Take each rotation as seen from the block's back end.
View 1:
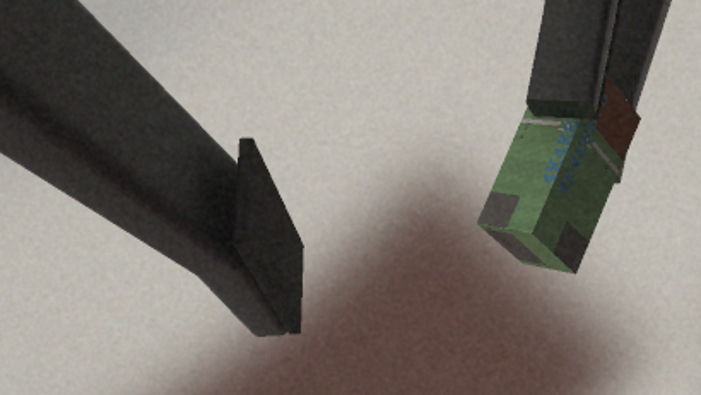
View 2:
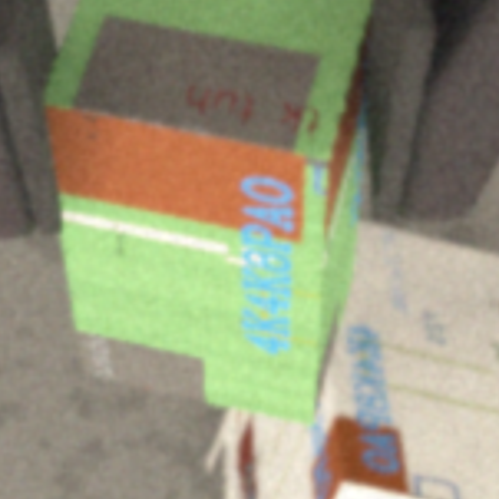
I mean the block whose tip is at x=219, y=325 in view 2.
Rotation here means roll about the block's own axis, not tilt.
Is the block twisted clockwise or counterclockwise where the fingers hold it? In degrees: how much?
clockwise, 17°
